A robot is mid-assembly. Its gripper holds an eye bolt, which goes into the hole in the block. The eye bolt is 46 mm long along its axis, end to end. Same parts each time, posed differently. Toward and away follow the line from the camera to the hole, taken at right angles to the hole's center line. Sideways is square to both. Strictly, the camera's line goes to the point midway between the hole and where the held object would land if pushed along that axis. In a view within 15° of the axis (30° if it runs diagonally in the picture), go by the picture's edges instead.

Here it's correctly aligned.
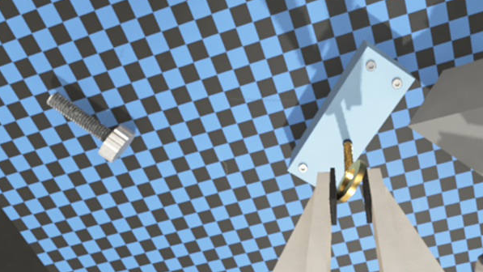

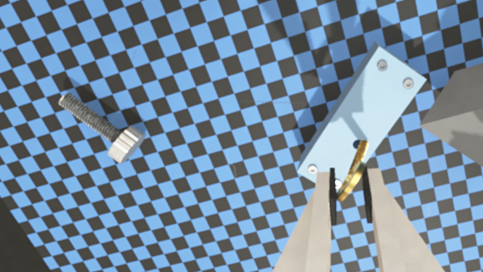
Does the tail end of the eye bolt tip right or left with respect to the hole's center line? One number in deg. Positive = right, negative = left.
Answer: -11.1
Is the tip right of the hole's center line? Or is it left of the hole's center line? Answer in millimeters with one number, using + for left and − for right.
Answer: -2.9
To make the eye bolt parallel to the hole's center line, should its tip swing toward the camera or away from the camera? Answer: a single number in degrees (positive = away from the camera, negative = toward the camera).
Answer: 2.7
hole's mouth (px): (357, 144)
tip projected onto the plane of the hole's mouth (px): (364, 142)
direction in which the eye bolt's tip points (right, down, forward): [0.23, -0.49, 0.84]

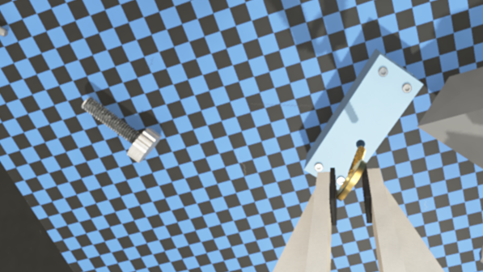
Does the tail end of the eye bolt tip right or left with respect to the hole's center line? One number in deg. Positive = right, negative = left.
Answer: -8.7
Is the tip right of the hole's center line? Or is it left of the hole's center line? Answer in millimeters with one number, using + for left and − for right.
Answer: 0.0
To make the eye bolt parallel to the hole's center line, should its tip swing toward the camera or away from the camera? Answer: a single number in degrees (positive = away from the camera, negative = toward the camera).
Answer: -2.8
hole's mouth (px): (360, 144)
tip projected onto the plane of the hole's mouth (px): (359, 138)
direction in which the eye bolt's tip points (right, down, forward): [0.19, -0.41, 0.89]

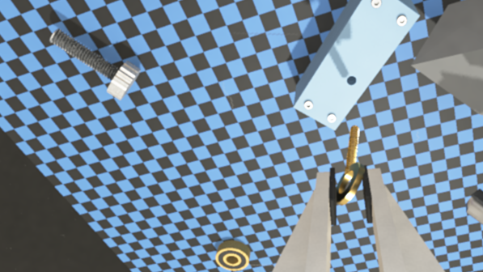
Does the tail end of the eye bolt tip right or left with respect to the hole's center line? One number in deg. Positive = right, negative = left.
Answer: -6.5
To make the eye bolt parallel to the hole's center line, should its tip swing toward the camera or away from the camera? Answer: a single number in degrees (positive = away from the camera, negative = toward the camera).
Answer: 1.6
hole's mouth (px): (351, 80)
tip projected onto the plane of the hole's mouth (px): (352, 101)
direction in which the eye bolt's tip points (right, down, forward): [0.12, -0.67, 0.73]

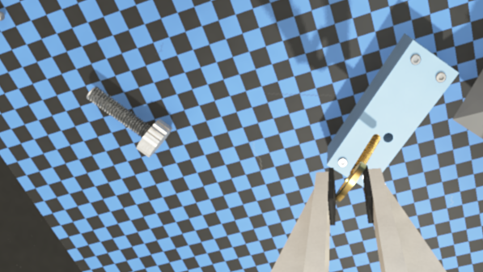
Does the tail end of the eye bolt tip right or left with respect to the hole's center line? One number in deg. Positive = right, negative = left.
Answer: -21.3
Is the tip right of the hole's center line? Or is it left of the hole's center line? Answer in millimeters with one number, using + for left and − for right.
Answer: 4.9
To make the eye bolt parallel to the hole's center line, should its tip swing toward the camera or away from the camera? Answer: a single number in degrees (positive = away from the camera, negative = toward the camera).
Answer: 1.3
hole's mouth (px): (388, 137)
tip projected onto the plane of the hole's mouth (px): (375, 132)
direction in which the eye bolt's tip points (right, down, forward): [0.37, -0.55, 0.75]

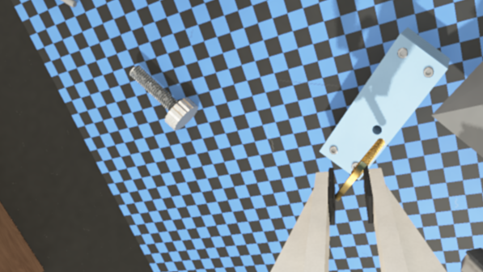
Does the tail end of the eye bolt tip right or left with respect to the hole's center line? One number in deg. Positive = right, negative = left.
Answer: -5.2
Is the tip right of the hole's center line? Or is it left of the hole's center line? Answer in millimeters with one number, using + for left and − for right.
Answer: -4.2
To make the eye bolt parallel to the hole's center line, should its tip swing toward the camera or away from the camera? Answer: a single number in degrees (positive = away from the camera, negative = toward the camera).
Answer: 7.2
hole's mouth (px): (377, 129)
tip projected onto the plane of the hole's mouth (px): (385, 134)
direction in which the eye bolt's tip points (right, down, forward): [0.42, -0.50, 0.76]

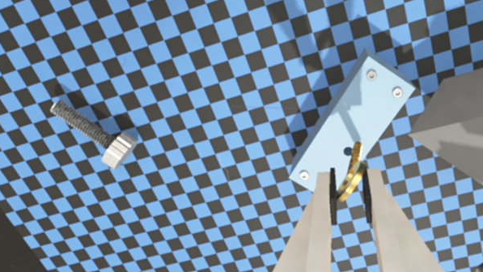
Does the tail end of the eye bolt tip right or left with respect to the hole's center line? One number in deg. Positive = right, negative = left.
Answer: -7.1
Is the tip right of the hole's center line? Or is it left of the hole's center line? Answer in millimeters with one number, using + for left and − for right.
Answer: -4.7
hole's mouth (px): (348, 151)
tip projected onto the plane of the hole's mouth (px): (357, 142)
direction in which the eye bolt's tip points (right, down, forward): [0.16, -0.48, 0.87]

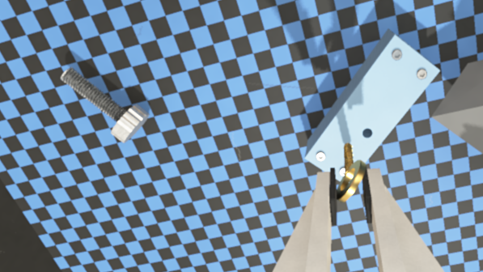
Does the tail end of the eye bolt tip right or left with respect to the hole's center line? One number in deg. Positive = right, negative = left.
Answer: 0.0
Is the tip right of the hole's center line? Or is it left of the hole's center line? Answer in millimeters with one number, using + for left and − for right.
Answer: 9.5
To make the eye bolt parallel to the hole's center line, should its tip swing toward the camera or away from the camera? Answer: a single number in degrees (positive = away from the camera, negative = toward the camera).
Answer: -0.9
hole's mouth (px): (367, 133)
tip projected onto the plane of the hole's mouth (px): (347, 144)
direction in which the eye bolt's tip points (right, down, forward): [0.03, -0.46, 0.89]
